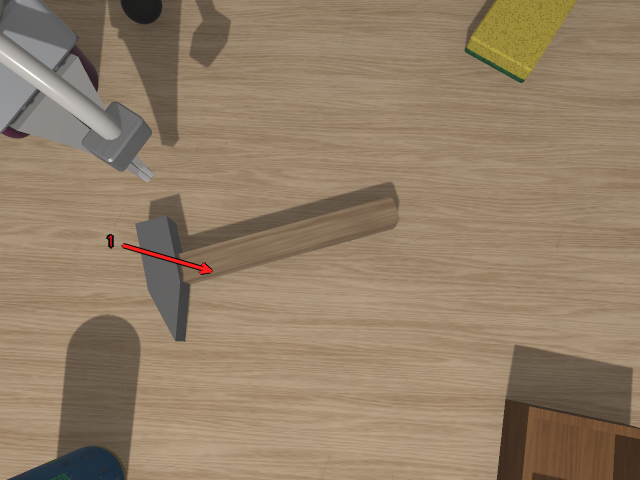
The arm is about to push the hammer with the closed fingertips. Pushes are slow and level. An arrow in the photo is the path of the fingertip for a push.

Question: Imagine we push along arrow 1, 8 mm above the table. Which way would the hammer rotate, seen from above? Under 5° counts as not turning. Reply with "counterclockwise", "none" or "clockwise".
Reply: clockwise
